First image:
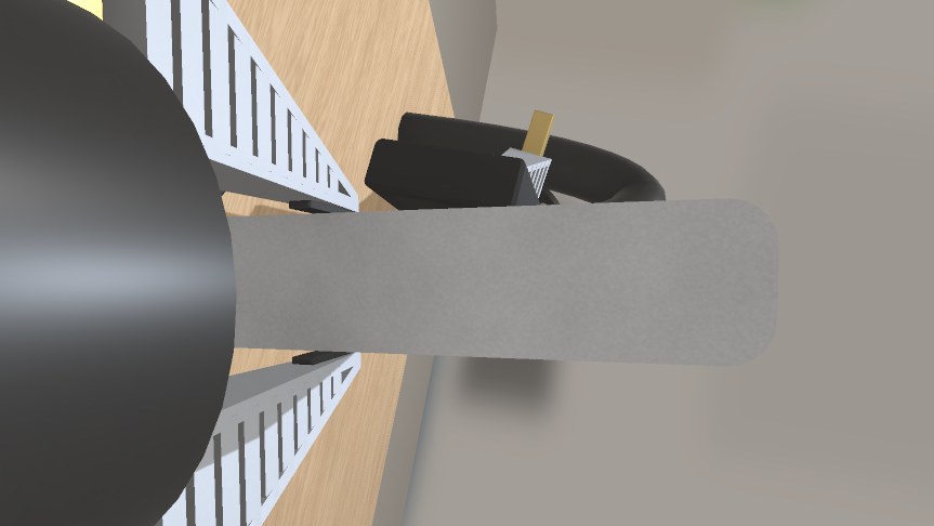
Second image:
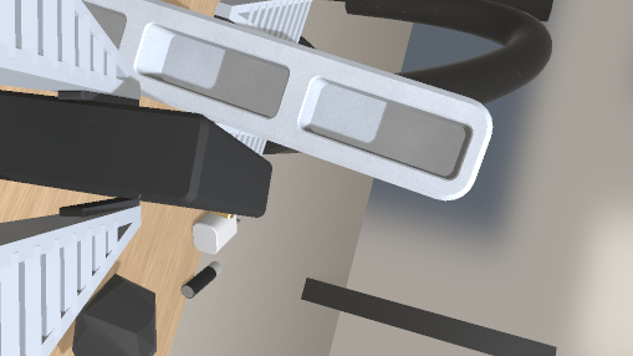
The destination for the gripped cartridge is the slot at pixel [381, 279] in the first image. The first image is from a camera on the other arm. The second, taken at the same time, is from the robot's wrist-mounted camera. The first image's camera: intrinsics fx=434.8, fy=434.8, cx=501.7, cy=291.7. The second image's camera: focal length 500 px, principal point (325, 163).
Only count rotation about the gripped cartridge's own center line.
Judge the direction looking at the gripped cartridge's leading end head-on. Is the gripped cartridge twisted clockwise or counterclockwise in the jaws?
counterclockwise
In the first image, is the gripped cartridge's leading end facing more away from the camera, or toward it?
toward
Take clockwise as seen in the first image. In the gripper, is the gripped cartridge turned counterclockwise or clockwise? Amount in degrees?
counterclockwise, 7°
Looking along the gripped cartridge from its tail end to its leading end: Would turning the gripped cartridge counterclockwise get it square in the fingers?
yes
